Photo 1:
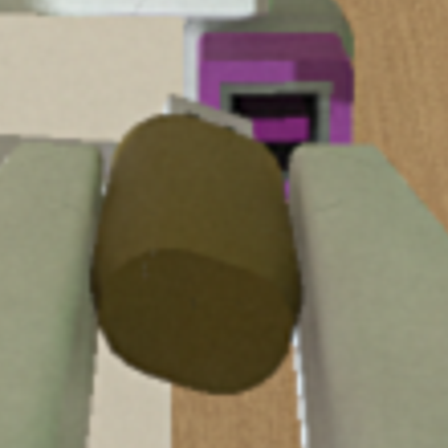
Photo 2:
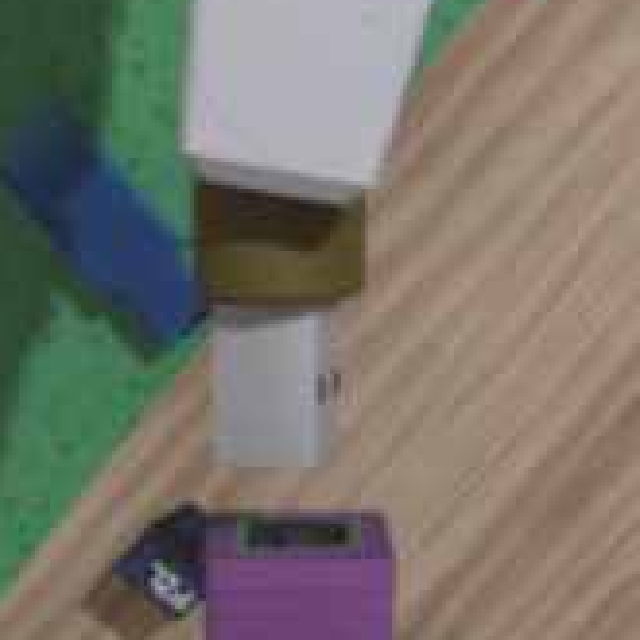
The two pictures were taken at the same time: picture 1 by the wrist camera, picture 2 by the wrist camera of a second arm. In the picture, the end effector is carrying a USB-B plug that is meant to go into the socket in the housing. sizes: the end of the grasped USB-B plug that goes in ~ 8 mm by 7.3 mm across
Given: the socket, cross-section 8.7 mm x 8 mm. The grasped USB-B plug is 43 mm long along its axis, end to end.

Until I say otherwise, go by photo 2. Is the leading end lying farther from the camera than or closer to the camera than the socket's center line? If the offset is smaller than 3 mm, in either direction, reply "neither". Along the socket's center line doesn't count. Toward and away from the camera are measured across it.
Closer
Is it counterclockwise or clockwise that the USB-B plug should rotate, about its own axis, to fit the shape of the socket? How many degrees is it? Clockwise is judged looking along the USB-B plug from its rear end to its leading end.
Counterclockwise, 20 deg
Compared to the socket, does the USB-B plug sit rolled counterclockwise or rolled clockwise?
Clockwise
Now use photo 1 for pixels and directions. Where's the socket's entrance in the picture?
[275, 132]
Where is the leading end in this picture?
[197, 141]
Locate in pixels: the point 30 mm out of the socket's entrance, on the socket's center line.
[294, 235]
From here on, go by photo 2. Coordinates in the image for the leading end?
[281, 459]
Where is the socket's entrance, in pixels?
[298, 533]
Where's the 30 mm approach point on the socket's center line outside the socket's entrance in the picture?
[298, 154]
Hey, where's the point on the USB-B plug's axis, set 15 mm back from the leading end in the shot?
[281, 254]
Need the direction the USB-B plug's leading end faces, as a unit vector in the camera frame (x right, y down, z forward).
[0.00, 0.99, 0.15]
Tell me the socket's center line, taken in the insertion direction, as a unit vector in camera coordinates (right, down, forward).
[0.00, 0.99, 0.15]
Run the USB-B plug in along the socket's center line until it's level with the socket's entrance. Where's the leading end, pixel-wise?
[281, 560]
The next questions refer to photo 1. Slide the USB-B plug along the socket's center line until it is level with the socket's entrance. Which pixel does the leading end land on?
[197, 119]
